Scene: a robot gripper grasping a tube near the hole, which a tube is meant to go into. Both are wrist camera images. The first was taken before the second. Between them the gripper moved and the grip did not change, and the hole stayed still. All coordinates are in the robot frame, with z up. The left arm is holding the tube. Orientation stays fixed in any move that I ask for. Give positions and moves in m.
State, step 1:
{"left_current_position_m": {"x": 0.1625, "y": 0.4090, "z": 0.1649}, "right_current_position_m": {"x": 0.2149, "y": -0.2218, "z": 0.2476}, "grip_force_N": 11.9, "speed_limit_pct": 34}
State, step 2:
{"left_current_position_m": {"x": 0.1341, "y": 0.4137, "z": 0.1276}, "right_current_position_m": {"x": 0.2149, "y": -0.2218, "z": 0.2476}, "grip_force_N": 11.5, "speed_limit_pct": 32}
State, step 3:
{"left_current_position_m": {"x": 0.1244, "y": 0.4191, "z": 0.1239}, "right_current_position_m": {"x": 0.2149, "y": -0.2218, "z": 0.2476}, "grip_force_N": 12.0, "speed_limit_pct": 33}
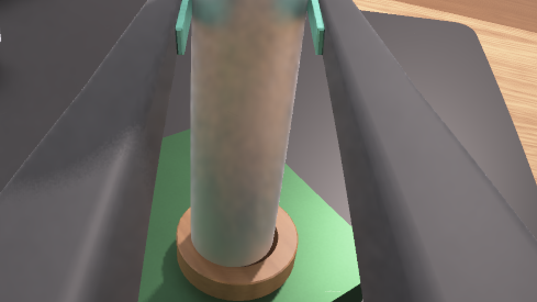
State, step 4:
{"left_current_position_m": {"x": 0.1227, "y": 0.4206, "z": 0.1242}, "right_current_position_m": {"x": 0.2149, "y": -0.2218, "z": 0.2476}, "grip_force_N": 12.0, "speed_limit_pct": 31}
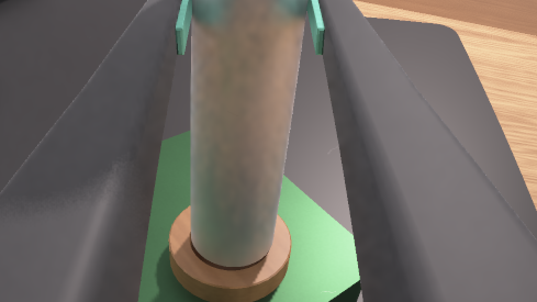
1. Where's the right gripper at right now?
{"x": 0.2149, "y": -0.2218, "z": 0.2476}

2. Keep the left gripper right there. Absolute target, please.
{"x": 0.1227, "y": 0.4206, "z": 0.1242}
